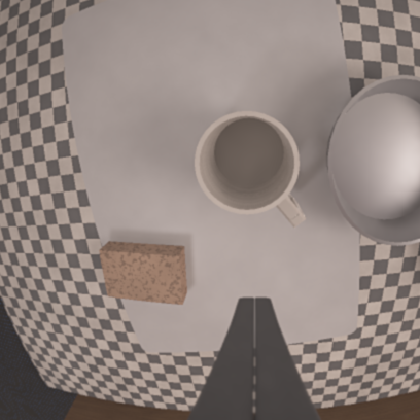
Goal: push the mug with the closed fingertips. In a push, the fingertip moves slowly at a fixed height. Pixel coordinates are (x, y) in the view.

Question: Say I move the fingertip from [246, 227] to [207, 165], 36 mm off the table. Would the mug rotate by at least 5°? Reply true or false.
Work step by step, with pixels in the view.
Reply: In the view, it goes mostly up.
The center of mass is at [252, 161].
The push's line passes left of the center of mass.
Pushing up, left of the center of mass, turns it clockwise.
Answer: true
